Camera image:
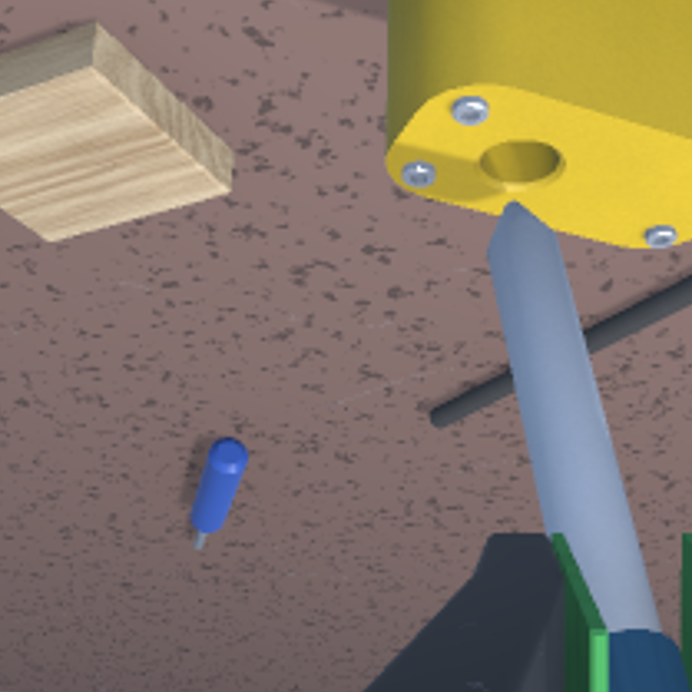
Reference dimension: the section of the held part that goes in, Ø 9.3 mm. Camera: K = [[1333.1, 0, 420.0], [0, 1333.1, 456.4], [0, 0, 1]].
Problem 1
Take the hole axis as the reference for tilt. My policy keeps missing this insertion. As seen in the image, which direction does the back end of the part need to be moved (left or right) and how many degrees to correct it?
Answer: Left, 8 degrees

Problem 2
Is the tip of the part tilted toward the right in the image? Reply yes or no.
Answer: no

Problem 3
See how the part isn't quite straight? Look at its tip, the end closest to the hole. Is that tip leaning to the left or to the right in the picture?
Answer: Left

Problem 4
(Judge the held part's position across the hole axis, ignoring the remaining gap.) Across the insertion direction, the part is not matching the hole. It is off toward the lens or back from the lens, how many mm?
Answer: Back from the lens, 4.9 mm.

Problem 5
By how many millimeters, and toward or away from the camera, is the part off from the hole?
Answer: 4.9 mm away from the camera.

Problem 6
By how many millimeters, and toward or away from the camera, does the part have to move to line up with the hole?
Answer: 4.9 mm toward the camera.

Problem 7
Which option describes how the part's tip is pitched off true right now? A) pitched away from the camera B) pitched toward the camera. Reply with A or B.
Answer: A

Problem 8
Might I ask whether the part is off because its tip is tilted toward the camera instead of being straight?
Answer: No

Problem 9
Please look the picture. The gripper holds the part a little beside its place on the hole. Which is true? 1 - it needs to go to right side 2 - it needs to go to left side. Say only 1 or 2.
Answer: 1

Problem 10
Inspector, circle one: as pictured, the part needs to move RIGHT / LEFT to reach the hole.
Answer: Right

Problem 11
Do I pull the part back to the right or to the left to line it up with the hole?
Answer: right
